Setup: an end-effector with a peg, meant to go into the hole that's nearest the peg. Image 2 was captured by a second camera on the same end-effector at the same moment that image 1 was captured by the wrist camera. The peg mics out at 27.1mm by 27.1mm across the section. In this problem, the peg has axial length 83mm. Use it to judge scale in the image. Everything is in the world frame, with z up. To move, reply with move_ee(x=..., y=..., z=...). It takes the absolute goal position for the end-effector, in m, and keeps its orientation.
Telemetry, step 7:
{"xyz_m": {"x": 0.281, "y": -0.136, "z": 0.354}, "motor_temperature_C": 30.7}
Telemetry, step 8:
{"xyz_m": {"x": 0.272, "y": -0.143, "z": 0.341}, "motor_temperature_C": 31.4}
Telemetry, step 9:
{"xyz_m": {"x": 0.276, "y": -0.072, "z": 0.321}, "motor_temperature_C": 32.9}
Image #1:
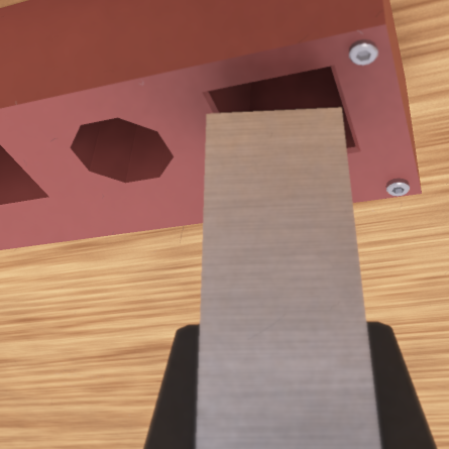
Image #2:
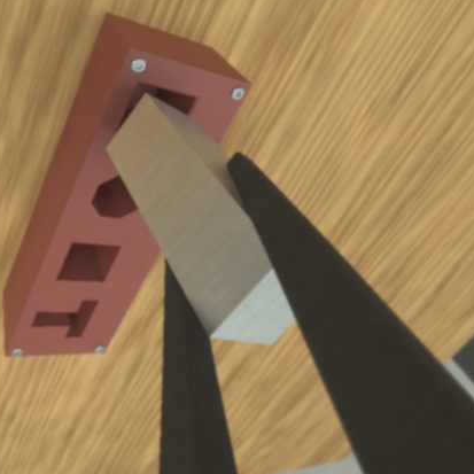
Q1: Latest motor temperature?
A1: 32.9 C

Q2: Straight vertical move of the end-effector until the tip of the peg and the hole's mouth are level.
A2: move_ee(x=0.276, y=-0.072, z=0.308)

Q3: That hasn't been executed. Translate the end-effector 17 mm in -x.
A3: move_ee(x=0.259, y=-0.072, z=0.321)

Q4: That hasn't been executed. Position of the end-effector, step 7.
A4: {"x": 0.281, "y": -0.136, "z": 0.354}
